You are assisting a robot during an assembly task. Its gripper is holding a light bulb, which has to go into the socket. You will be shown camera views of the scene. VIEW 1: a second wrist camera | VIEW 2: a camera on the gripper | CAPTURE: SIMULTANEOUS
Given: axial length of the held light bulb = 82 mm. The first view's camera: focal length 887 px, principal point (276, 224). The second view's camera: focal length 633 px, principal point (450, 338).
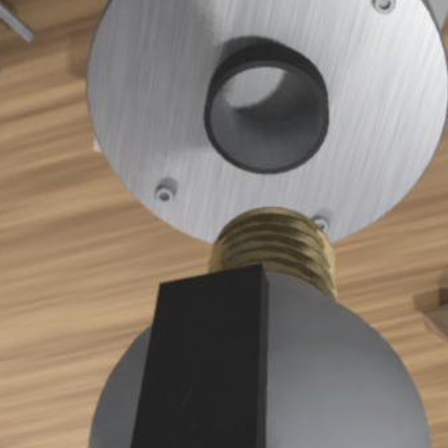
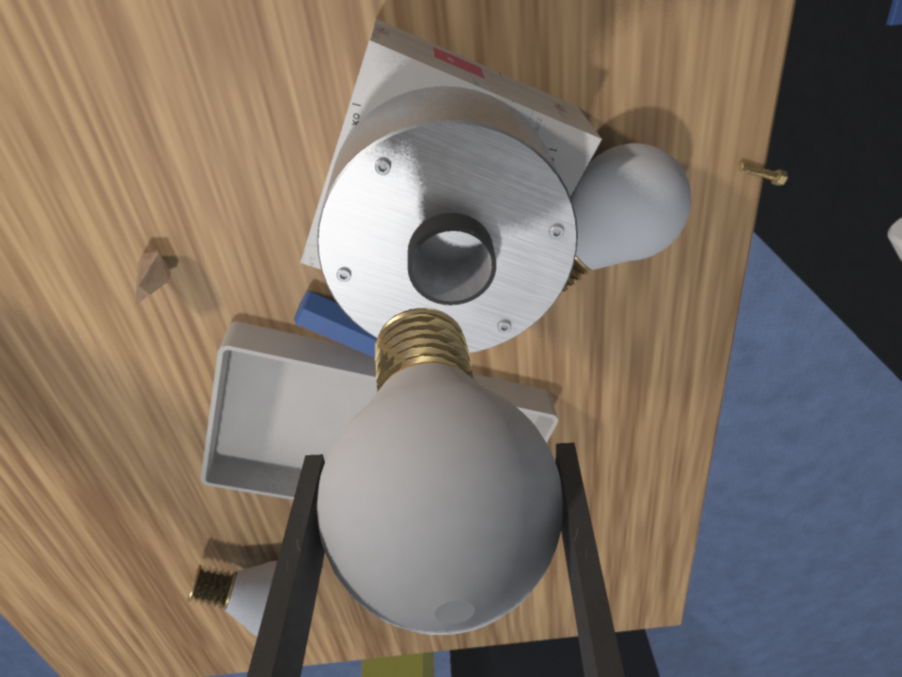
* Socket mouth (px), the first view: (266, 119)
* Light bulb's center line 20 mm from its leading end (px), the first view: (269, 313)
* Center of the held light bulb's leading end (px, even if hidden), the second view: (420, 343)
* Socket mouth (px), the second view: (452, 267)
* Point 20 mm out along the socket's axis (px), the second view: (455, 298)

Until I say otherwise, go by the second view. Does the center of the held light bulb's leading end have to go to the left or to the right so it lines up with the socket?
Right

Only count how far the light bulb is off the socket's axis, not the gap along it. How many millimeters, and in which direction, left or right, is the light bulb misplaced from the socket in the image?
11.1 mm, left

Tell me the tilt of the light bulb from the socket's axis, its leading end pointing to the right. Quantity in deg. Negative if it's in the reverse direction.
-4

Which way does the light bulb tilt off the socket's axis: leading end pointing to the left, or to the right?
Left
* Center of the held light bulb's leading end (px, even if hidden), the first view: (272, 258)
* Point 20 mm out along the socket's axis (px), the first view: (264, 159)
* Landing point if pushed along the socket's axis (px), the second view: (419, 269)
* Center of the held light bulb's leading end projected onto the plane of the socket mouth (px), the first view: (276, 159)

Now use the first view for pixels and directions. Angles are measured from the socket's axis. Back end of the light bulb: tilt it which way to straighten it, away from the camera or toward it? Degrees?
Away from the camera, 4°

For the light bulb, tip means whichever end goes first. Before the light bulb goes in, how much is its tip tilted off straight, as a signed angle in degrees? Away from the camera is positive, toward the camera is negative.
+4°
